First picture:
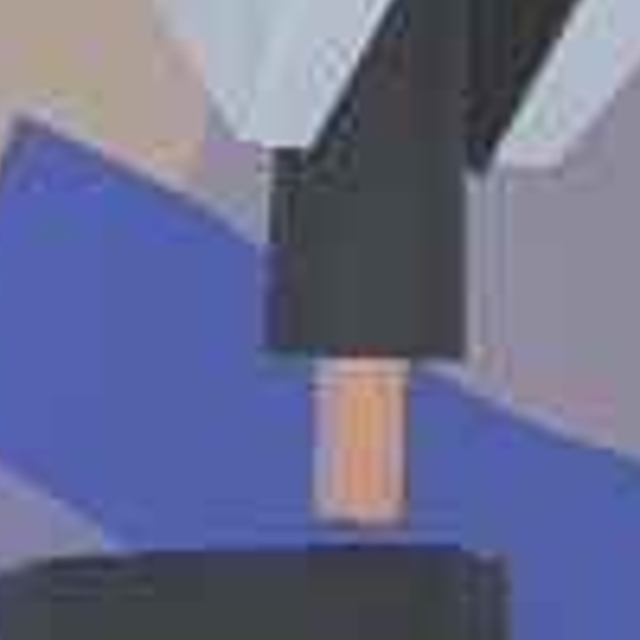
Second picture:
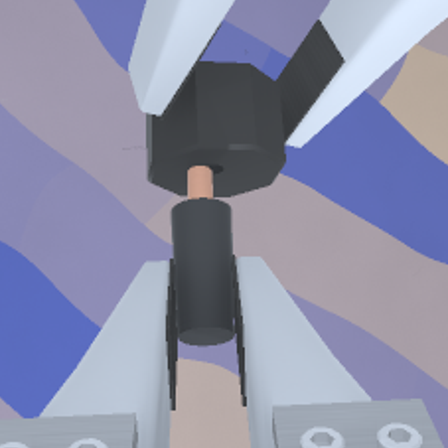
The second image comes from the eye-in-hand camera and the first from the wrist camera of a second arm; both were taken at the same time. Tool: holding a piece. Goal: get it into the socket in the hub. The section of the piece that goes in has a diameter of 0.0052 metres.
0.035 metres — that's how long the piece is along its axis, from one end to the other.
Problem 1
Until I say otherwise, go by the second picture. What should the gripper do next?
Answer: Swing the piece's back end 8 degrees away from the camera, pivoting on its leading end. Move the piece 2 mm right and 4 mm away from the camera. Then guide it straight in.
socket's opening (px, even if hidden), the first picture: (290, 551)
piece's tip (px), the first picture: (356, 516)
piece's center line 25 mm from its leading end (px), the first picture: (371, 96)
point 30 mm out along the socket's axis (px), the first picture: (270, 62)
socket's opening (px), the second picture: (210, 169)
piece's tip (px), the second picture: (199, 171)
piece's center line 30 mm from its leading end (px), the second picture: (205, 310)
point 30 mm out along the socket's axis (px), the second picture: (218, 310)
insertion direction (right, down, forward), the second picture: [-0.04, -0.90, 0.44]
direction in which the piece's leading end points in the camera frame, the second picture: [-0.04, -0.83, 0.56]
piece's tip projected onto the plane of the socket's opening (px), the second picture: (199, 163)
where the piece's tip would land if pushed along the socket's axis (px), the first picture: (358, 548)
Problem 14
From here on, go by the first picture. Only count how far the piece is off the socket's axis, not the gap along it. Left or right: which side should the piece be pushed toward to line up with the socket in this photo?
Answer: left
